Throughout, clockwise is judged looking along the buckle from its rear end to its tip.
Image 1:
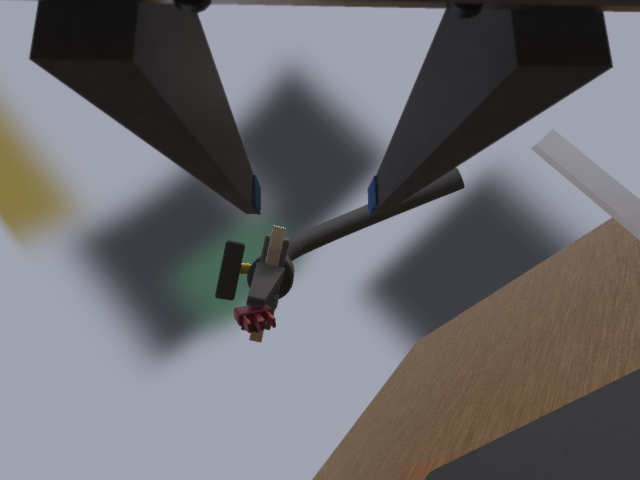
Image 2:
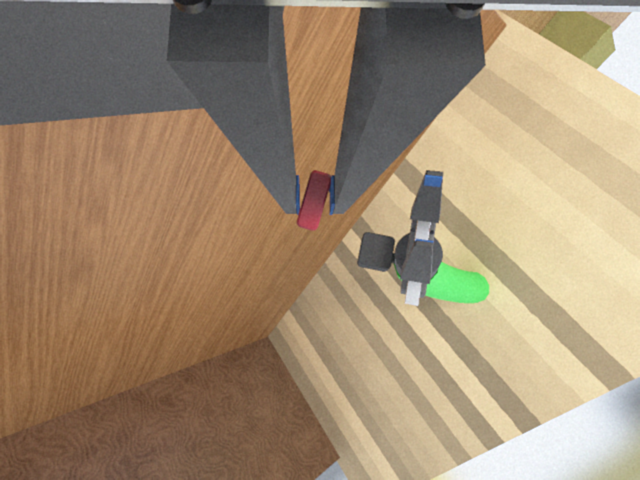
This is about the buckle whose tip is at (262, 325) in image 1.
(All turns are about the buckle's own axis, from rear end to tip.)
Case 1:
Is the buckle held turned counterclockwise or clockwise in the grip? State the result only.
Clockwise
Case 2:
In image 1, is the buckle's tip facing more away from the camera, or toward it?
Toward
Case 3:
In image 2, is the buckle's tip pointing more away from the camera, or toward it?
Away
